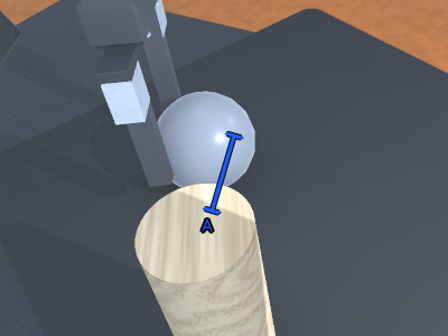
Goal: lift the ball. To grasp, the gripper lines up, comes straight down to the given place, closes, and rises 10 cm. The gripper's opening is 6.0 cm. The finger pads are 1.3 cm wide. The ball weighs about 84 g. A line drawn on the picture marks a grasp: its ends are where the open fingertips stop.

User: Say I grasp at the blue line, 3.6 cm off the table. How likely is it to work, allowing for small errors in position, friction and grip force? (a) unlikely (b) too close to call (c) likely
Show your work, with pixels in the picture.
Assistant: Open fingertips: (211, 210) and (234, 135)
Way in: a finger hits the ball at (219, 104).
Answer: a
